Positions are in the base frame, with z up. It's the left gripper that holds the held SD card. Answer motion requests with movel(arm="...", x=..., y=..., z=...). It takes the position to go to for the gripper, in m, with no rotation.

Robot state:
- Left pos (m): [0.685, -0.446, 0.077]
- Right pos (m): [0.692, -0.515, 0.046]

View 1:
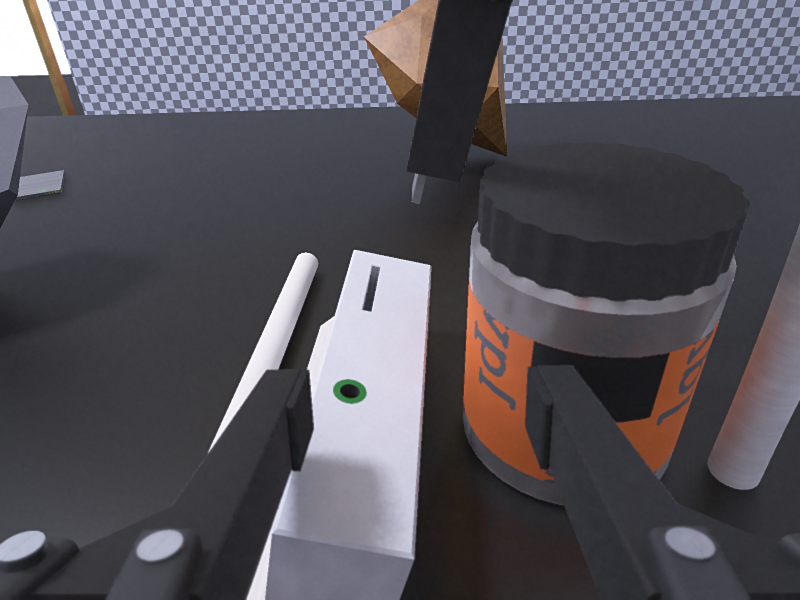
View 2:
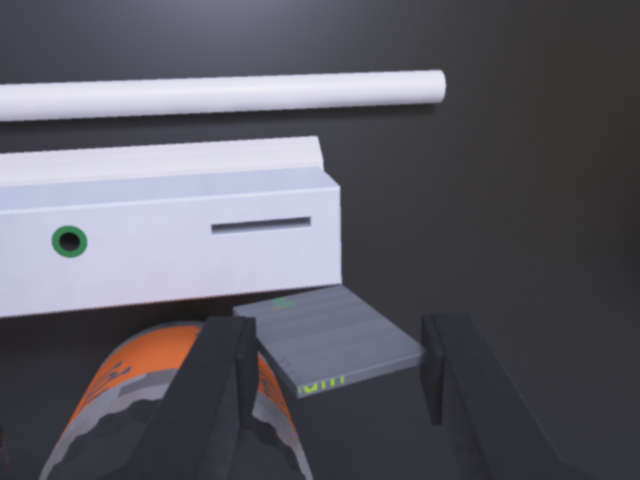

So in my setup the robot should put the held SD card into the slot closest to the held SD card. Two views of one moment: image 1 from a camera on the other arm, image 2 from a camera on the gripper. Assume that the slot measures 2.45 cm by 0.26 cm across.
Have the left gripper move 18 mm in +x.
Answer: movel(arm="left", x=0.703, y=-0.446, z=0.077)
